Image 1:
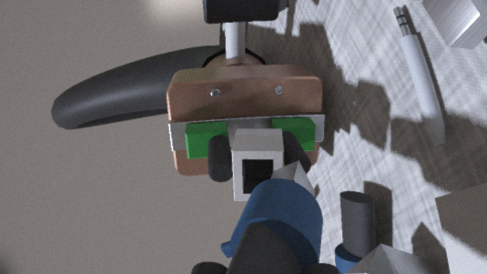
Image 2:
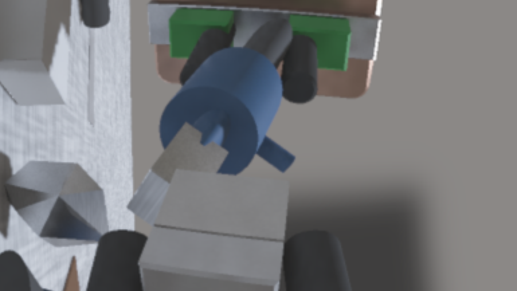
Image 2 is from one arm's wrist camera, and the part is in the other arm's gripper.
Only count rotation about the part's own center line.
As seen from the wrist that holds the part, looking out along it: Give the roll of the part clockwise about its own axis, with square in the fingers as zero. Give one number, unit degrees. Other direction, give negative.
-30
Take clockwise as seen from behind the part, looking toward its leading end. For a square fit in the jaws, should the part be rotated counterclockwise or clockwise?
clockwise
